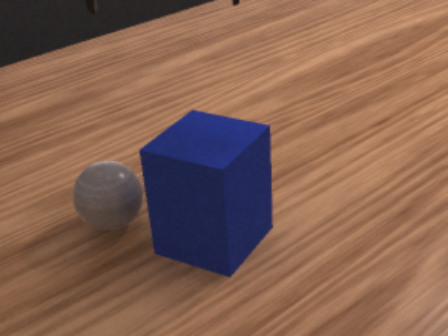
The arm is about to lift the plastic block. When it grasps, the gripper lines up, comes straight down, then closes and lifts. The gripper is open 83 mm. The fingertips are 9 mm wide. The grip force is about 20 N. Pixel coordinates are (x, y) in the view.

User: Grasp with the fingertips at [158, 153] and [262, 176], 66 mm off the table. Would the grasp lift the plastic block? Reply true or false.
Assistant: true
